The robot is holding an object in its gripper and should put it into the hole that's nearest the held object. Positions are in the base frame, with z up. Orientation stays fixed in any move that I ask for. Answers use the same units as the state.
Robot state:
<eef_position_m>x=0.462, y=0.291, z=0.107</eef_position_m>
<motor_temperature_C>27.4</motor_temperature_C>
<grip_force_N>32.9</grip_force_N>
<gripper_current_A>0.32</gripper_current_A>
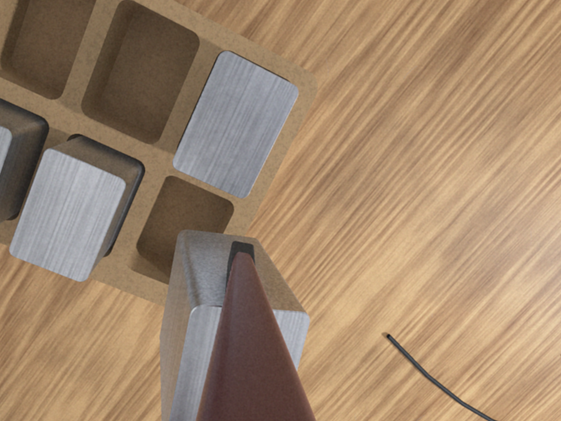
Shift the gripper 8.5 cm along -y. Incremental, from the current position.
x=0.000, y=-0.085, z=0.000
